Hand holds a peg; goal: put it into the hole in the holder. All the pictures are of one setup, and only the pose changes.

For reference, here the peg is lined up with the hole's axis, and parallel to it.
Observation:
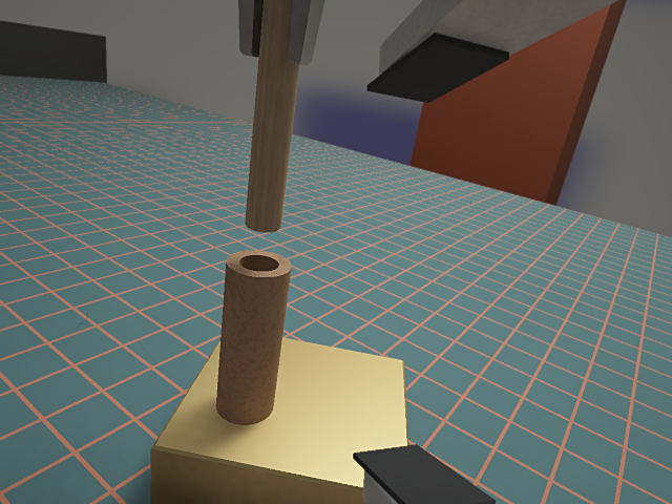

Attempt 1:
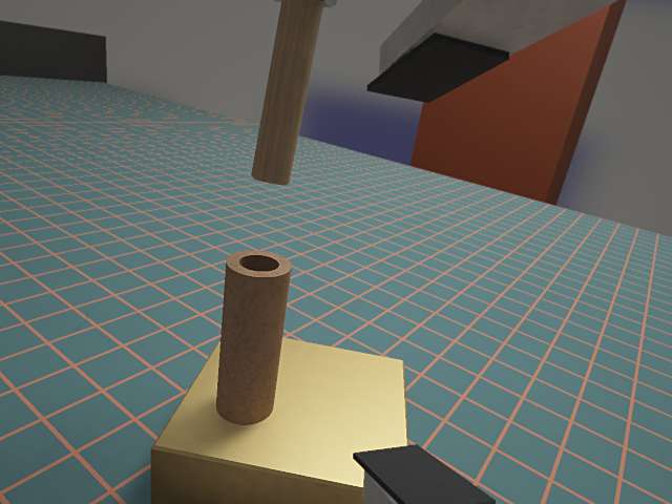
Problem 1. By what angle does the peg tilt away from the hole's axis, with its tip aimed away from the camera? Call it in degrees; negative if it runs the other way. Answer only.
-9

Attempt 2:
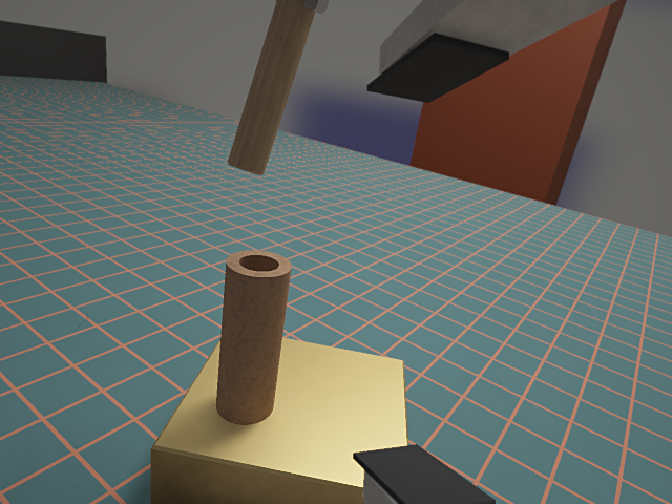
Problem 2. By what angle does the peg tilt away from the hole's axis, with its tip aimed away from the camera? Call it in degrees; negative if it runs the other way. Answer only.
-12

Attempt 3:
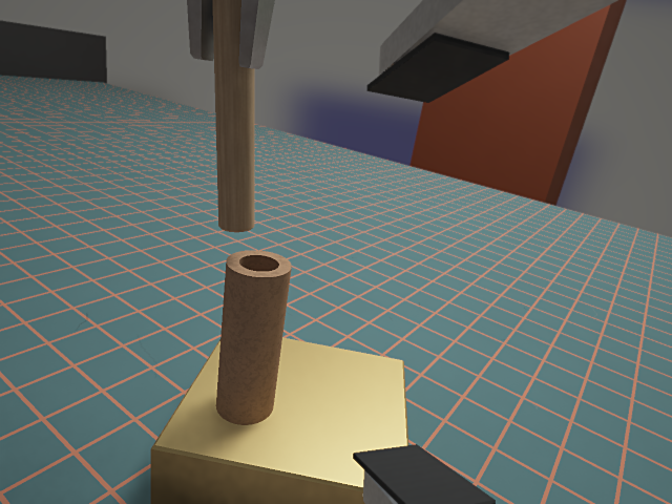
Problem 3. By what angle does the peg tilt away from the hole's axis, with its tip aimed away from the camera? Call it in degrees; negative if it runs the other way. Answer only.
-3

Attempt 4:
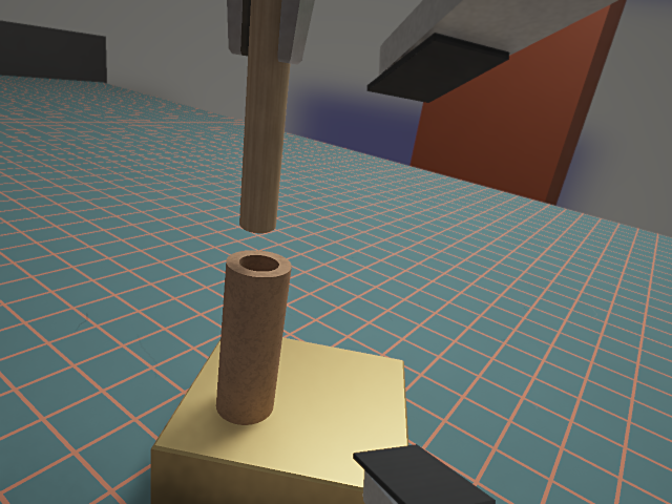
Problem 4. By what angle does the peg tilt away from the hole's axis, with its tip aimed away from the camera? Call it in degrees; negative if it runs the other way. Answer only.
2
